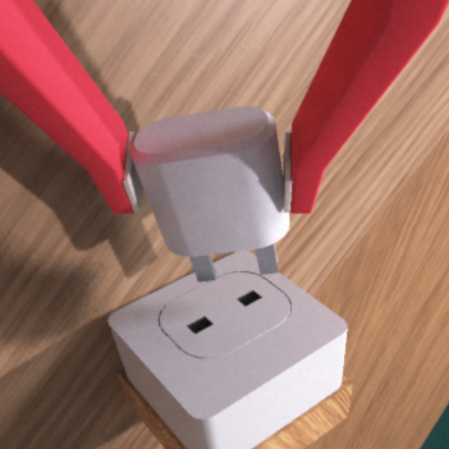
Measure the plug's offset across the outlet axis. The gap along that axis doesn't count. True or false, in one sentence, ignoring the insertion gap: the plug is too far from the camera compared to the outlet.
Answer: True, it is too far from the camera.
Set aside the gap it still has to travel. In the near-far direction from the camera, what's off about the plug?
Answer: It's too far from the camera.
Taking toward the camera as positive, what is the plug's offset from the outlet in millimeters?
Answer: -3.8 mm
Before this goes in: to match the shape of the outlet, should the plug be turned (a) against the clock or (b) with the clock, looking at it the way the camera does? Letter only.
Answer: a
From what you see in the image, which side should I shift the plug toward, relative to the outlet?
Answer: The left
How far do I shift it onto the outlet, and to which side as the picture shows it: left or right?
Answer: 6.0 mm to the left
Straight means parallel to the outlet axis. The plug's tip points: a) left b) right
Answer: b
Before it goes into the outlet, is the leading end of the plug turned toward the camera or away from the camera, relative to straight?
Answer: away
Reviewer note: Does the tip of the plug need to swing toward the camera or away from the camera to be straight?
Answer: The tip needs to swing 4.6° toward the camera.
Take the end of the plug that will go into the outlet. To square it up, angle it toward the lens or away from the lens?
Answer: Toward the lens
